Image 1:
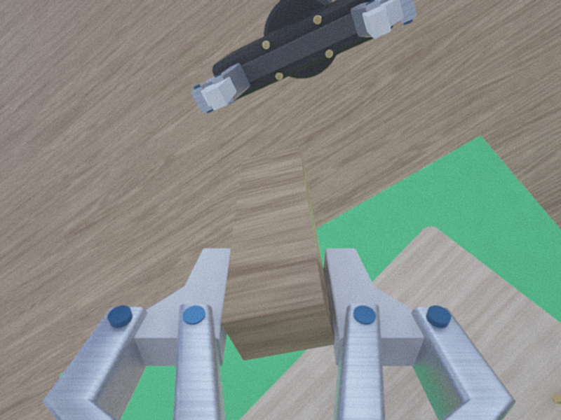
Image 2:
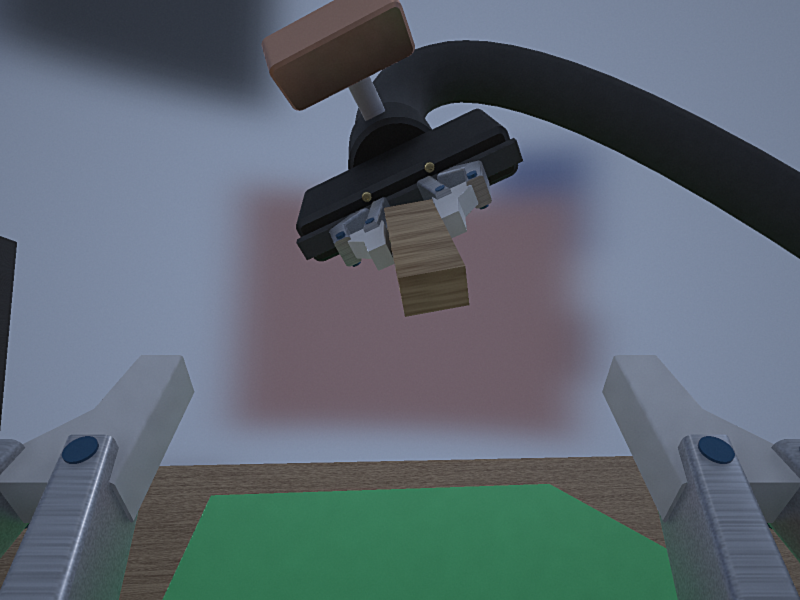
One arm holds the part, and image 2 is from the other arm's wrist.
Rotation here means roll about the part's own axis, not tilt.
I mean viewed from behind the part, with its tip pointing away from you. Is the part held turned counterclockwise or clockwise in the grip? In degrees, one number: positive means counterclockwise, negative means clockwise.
15
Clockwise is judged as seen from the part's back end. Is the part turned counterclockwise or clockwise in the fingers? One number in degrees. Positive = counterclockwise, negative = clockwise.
15
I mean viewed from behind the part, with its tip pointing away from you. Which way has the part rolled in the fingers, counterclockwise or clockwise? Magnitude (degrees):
15° counterclockwise
